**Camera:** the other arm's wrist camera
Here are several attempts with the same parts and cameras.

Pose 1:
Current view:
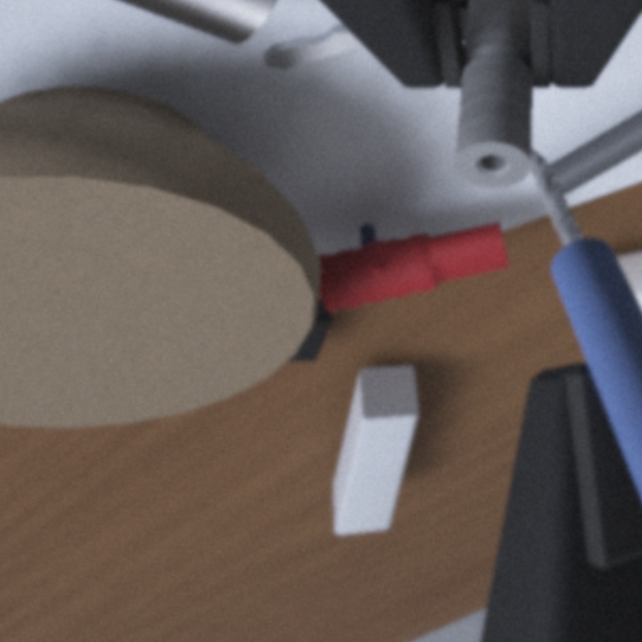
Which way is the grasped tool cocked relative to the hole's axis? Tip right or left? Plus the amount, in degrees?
Left, 14 deg
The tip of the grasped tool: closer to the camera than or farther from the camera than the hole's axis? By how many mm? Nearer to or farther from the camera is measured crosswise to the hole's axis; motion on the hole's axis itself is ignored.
Closer, 6.2 mm
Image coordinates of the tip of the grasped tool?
(532, 149)
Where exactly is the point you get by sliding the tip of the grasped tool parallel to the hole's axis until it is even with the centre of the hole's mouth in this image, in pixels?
(532, 136)

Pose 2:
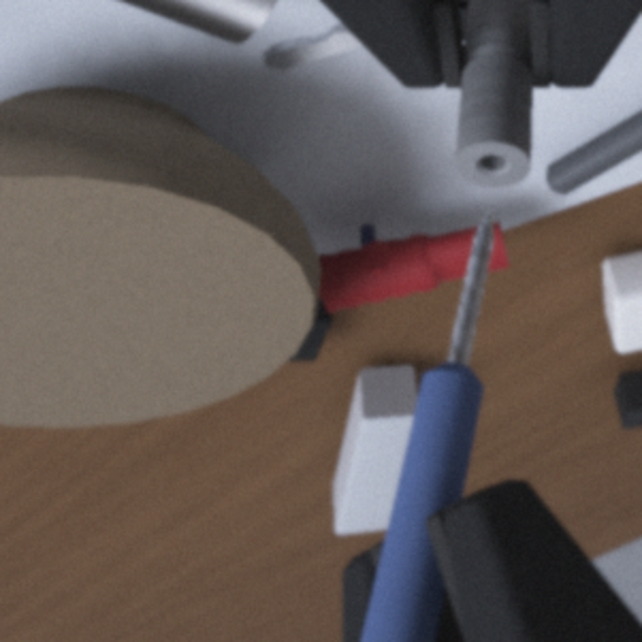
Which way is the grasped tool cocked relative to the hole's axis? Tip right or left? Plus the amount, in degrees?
Right, 8 deg
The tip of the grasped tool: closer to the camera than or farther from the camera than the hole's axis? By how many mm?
Closer, 1.5 mm
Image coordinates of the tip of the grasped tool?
(490, 211)
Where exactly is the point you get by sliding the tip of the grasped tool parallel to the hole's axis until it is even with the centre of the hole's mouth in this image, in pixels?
(493, 158)

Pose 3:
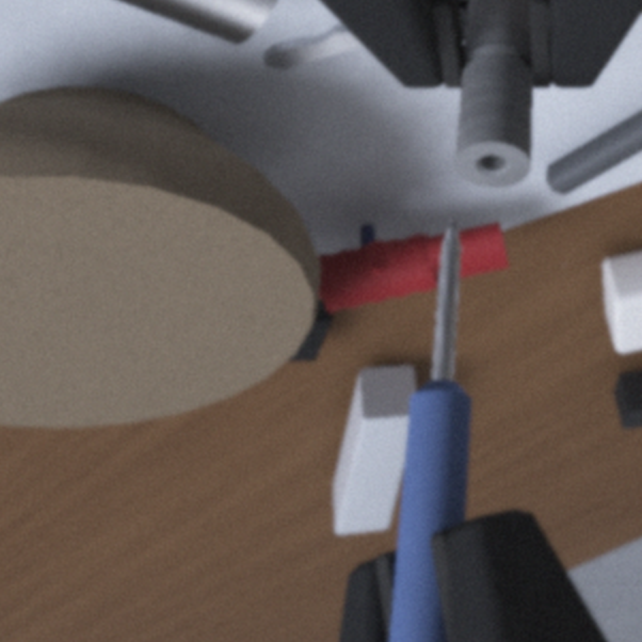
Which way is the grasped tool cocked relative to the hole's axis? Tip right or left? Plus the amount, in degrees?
Left, 1 deg
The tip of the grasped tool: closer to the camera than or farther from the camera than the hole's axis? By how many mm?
Closer, 0.5 mm
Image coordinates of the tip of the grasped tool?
(453, 220)
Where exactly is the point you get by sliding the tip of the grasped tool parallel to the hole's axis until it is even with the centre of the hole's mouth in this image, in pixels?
(458, 161)

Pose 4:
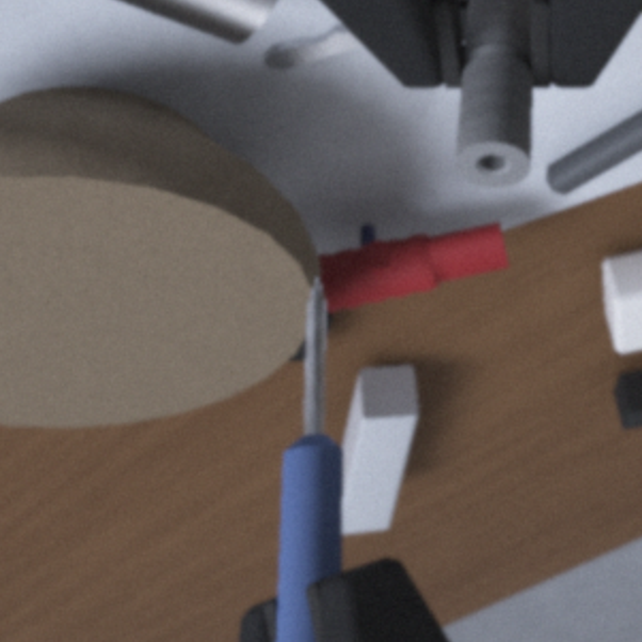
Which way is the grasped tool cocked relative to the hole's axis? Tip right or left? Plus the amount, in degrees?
Left, 8 deg
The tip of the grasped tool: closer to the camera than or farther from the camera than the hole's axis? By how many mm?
Farther, 12.6 mm
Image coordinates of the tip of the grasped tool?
(317, 277)
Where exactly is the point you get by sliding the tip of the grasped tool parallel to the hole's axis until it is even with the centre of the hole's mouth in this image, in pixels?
(330, 204)

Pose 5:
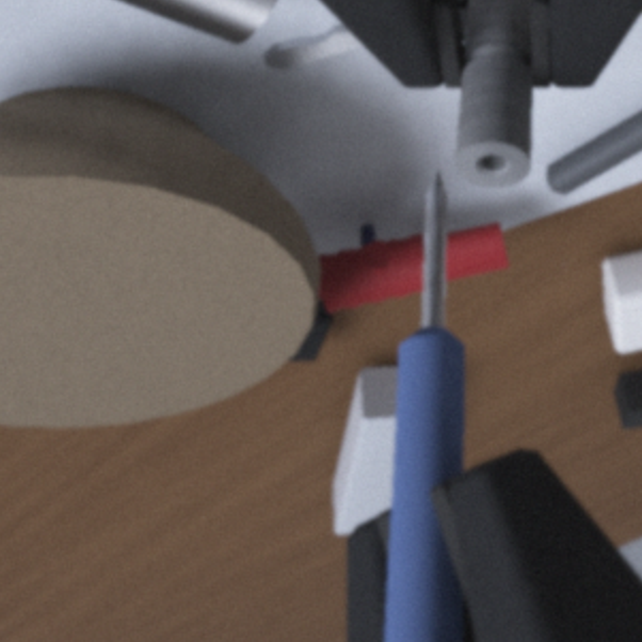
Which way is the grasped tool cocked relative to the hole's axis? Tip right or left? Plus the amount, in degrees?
Left, 3 deg
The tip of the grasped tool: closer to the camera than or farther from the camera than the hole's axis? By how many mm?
Closer, 7.5 mm
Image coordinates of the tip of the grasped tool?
(437, 170)
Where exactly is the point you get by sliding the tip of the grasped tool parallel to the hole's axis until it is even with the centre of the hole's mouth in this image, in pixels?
(442, 123)
